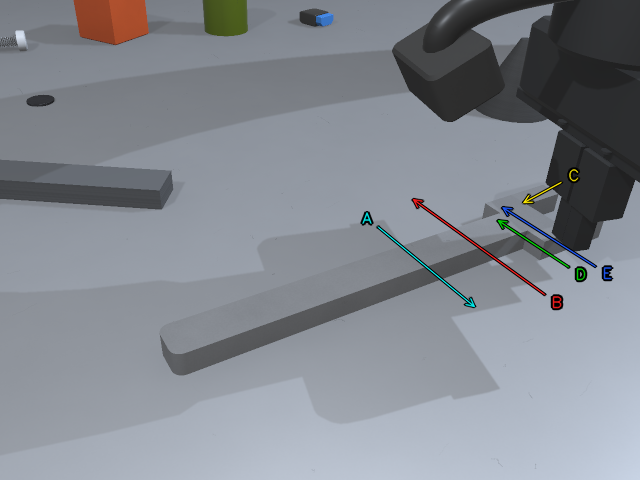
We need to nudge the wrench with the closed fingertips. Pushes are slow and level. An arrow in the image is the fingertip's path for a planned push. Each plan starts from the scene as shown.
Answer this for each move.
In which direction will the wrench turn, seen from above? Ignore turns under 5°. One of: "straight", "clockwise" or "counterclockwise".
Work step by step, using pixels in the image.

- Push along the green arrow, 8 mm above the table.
Center of mass: (419, 263)
Path: (568, 267) to (498, 220)
Looking along the push, its line passes 65 mm right of the center of mass.
Pushing on the right turns it counterclockwise.
Answer: counterclockwise

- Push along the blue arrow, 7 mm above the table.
Center of mass: (419, 263)
Path: (595, 266) to (503, 207)
Looking along the push, its line passes 80 mm right of the center of mass.
Pushing on the right turns it counterclockwise.
Answer: counterclockwise

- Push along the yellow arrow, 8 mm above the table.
Center of mass: (419, 263)
Path: (561, 182) to (523, 202)
Looking along the push, its line passes 1 mm right of the center of mass.
That leaves almost no lever to turn it.
Answer: straight
